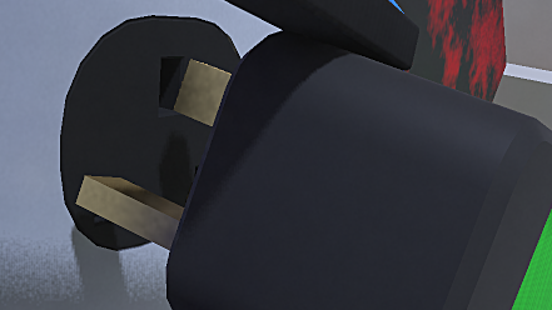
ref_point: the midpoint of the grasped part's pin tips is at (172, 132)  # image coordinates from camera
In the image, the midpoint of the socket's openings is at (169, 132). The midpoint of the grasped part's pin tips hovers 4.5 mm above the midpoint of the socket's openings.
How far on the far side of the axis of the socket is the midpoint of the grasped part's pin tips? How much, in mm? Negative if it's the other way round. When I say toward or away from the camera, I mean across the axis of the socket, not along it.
-5.1

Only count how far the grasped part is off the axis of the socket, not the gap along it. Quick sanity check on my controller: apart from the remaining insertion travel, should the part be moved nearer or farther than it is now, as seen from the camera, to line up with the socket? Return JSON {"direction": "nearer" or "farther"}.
{"direction": "farther"}

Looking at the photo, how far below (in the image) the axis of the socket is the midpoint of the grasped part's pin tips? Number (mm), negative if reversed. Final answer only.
-0.1

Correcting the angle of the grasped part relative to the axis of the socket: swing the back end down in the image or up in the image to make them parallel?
Up

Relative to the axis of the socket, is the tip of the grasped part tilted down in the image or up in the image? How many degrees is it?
Up, 8°

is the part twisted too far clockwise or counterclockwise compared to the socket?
clockwise

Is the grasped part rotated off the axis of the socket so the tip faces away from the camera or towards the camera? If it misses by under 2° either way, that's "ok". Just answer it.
ok

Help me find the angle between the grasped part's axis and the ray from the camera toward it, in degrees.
52°

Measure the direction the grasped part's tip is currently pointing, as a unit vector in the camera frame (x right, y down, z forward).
[-0.89, -0.36, 0.28]

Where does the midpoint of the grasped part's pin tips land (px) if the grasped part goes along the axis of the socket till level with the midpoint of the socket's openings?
(148, 126)
